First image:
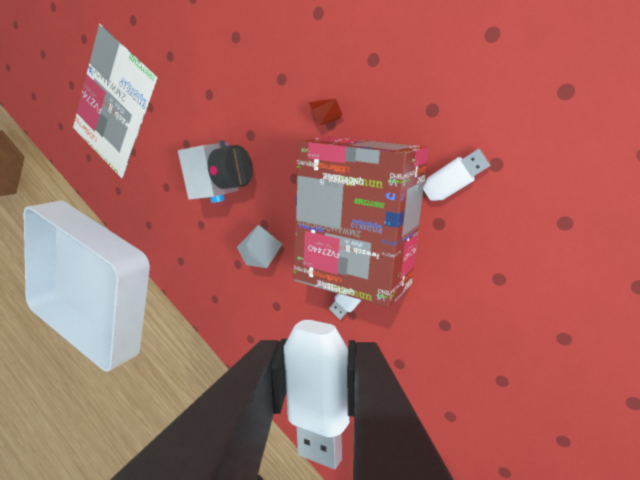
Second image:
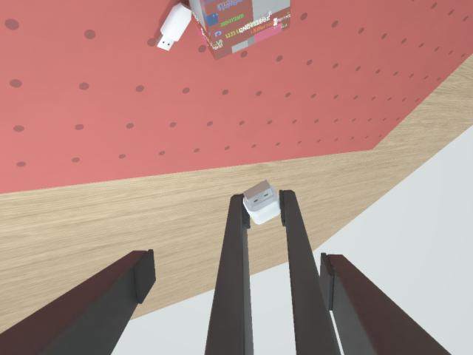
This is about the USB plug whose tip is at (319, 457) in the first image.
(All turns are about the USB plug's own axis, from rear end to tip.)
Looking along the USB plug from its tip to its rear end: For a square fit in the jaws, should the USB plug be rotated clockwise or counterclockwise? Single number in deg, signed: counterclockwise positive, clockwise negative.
-25.0
